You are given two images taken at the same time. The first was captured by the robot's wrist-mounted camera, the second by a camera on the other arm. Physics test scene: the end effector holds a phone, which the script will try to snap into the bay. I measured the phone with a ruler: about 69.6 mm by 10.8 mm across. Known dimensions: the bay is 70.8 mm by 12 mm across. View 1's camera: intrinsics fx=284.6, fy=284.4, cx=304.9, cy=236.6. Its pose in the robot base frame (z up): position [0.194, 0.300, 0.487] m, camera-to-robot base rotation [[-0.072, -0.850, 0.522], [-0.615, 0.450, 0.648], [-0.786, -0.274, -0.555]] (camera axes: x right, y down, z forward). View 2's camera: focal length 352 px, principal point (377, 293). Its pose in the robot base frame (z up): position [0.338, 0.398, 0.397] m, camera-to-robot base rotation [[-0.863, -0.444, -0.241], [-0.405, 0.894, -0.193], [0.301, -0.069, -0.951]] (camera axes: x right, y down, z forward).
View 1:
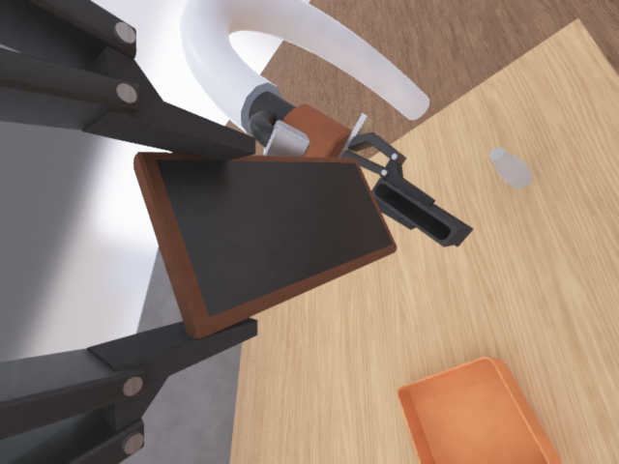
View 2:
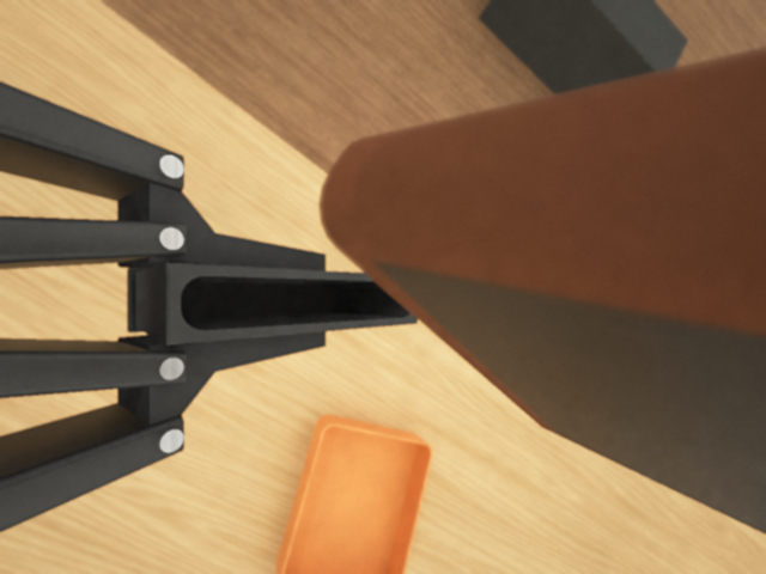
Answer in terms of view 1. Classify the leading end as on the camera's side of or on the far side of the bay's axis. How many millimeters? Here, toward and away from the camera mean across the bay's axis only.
Far side, 7.6 mm

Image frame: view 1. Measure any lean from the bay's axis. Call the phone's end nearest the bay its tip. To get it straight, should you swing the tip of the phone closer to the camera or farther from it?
farther

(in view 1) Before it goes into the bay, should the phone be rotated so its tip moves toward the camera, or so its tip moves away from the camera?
It should be rotated so its tip moves away from the camera.

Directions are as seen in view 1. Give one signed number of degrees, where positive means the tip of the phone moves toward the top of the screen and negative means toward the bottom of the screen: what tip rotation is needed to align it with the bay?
-10.0

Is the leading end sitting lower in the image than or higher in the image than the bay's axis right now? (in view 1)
Lower

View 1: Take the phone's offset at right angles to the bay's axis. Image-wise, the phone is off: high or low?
Low

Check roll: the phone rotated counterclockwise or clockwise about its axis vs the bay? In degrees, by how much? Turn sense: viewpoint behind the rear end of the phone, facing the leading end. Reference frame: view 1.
Clockwise, 30.5°

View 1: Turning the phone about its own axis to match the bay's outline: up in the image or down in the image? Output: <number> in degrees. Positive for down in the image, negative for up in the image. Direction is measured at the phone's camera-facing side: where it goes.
-30.5

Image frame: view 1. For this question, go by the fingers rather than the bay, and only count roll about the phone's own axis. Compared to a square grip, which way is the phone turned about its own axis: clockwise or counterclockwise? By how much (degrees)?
Counterclockwise, 22.3°
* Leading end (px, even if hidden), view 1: (371, 205)
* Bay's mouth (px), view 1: (409, 209)
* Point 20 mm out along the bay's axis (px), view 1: (400, 208)
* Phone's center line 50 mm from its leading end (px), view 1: (322, 214)
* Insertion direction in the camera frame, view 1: [0.62, -0.02, 0.79]
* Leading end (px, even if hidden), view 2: (487, 337)
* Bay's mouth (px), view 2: (324, 301)
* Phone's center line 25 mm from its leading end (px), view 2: (718, 411)
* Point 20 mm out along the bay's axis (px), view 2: (370, 302)
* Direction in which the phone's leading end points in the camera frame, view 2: [-0.64, -0.19, 0.74]
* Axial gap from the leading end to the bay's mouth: 54.5 mm
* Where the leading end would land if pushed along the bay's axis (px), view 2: (304, 317)
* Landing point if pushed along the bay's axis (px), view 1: (400, 210)
